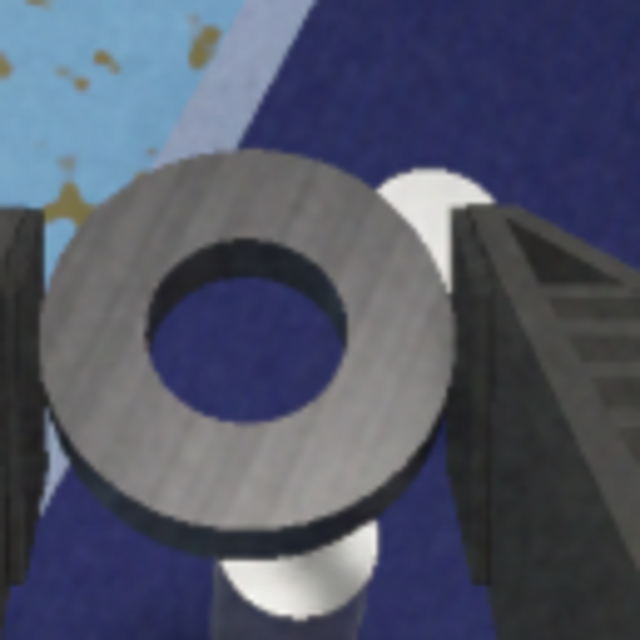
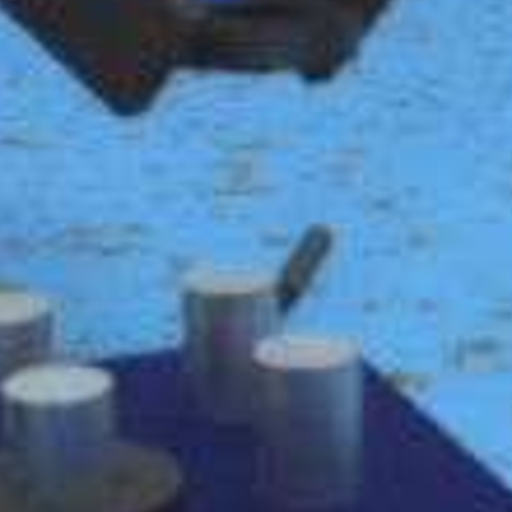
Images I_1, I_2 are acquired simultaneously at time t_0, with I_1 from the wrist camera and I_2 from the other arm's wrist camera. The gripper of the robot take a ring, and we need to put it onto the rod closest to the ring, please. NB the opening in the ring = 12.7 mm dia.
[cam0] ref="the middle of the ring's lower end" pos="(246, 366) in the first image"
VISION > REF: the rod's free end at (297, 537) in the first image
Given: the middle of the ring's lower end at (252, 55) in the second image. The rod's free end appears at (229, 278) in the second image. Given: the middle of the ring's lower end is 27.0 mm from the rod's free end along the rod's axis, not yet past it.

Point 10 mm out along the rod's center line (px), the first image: (306, 480)
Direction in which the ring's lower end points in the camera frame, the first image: [0.01, 0.62, 0.78]
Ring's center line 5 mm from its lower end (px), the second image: (252, 14)
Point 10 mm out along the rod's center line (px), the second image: (226, 199)
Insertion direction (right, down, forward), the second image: [0.05, 0.92, 0.39]
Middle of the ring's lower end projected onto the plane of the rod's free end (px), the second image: (259, 269)
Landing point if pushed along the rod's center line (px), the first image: (230, 534)
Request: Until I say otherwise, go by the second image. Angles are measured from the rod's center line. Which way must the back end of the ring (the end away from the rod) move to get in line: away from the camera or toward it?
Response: Toward it
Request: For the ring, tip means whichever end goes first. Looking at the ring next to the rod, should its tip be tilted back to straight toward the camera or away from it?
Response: Its tip should be tilted back away from the camera.
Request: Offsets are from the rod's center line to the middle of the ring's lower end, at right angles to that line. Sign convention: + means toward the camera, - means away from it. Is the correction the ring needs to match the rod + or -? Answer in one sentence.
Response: The correction is +.
